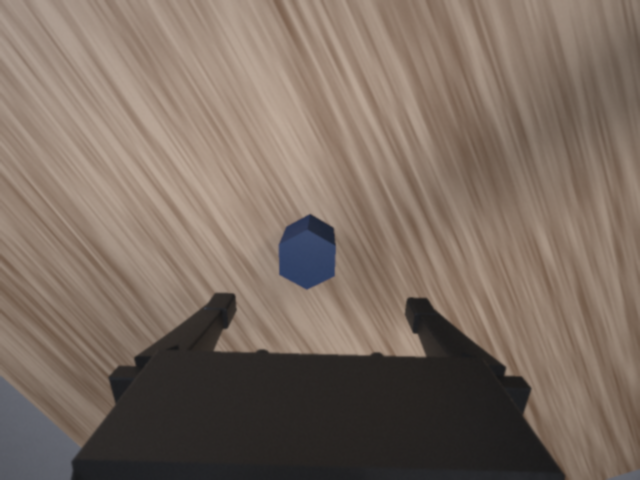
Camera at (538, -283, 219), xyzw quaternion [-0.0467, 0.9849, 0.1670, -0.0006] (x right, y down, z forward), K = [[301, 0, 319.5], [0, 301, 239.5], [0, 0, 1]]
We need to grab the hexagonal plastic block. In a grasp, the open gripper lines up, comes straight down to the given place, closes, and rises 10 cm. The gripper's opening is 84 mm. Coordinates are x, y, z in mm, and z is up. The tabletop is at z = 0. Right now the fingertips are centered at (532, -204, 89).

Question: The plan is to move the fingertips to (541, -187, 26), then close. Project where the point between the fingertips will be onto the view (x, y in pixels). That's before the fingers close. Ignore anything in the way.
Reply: (306, 277)

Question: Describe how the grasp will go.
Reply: A finger catches its edge, and pushes it aside.
